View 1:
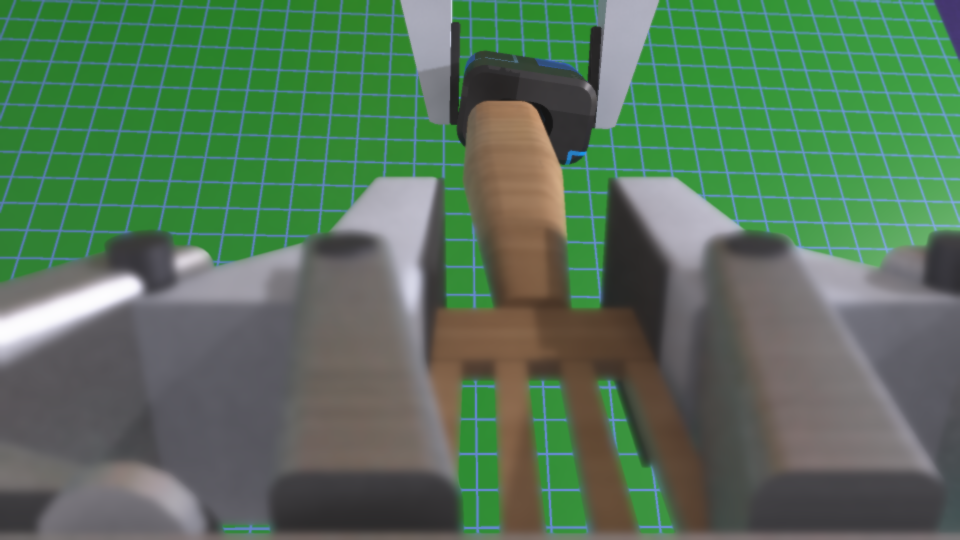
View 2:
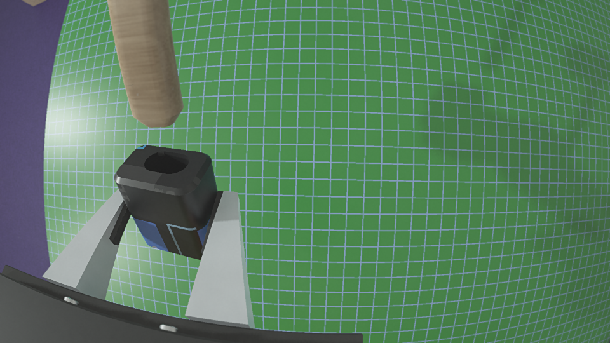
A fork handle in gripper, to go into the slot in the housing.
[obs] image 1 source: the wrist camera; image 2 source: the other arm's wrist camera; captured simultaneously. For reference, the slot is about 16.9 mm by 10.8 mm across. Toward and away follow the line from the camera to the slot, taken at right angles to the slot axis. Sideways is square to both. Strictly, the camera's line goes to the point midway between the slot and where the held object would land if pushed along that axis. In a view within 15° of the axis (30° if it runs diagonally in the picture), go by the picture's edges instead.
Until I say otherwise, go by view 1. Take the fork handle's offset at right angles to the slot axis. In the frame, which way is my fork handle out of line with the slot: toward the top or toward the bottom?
top
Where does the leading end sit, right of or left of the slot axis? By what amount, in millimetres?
4 mm left
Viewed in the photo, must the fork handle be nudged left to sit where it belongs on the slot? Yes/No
No
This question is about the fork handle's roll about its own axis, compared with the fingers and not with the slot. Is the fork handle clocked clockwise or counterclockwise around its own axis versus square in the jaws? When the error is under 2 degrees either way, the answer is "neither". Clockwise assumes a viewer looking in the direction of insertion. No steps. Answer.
neither
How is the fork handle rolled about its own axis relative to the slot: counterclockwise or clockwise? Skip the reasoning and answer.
counterclockwise
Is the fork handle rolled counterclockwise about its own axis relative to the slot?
yes
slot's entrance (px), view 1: x=519, y=122
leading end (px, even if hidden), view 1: x=503, y=120
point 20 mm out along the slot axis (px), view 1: x=523, y=139
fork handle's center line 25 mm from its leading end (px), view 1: x=507, y=144
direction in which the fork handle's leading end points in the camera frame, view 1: [0.00, -0.37, 0.93]
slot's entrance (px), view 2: x=166, y=162
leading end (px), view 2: x=160, y=122
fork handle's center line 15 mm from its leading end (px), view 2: x=149, y=74
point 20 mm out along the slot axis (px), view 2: x=151, y=110
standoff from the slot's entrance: 18 mm
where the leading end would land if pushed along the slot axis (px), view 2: x=173, y=170
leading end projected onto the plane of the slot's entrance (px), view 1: x=501, y=106
